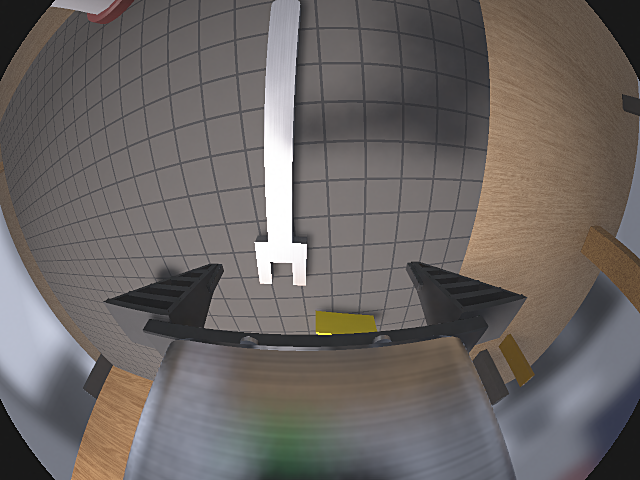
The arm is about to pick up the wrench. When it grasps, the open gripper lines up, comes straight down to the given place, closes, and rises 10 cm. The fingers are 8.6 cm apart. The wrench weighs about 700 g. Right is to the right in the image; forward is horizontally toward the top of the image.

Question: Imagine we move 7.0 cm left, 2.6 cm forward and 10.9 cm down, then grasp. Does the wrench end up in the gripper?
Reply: No

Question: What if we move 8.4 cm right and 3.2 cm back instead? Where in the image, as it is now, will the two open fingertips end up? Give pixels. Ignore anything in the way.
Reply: (390, 310) and (498, 294)

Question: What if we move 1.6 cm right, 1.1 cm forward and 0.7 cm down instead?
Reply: (254, 238) and (433, 236)

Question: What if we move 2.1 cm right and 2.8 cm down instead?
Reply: (275, 237) and (421, 236)

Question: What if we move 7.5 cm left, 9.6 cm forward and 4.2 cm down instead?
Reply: (129, 98) and (251, 63)

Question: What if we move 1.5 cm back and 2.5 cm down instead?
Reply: (242, 262) and (387, 260)

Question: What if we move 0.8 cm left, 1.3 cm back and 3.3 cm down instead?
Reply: (233, 252) and (371, 251)

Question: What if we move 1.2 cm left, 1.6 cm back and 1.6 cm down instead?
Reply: (220, 272) and (370, 272)

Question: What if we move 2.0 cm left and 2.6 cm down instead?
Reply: (207, 240) and (356, 239)
